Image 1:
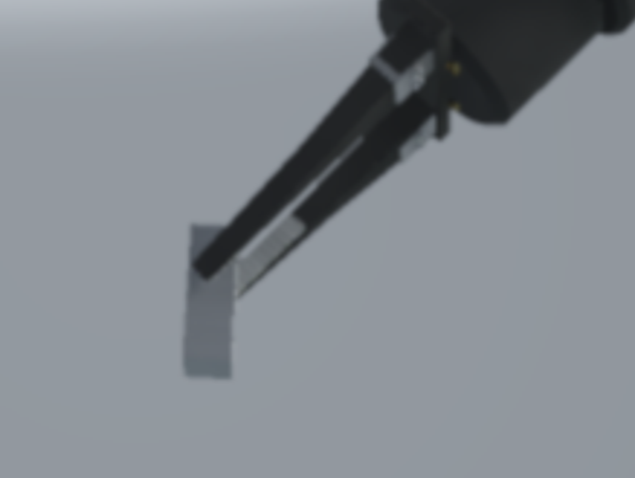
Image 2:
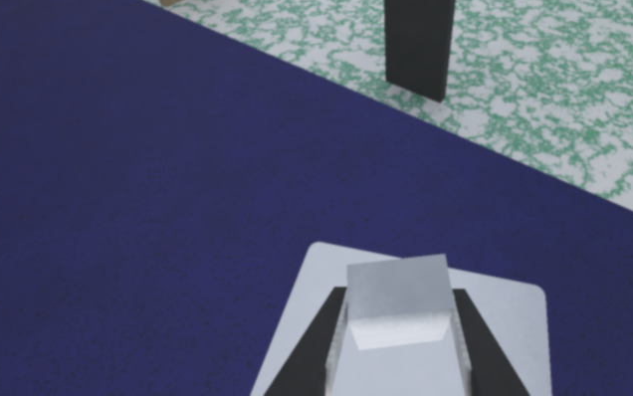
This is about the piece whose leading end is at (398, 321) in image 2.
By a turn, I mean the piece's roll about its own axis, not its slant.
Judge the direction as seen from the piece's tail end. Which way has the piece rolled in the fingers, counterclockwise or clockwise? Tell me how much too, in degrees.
Counterclockwise, 7.1°

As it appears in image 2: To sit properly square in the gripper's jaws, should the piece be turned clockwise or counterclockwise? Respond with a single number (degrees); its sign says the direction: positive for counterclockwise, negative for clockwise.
-7.1

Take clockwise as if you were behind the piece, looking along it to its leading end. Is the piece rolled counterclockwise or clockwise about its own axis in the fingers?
Counterclockwise

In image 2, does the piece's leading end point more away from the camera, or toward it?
Away

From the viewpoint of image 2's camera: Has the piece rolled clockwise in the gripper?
No
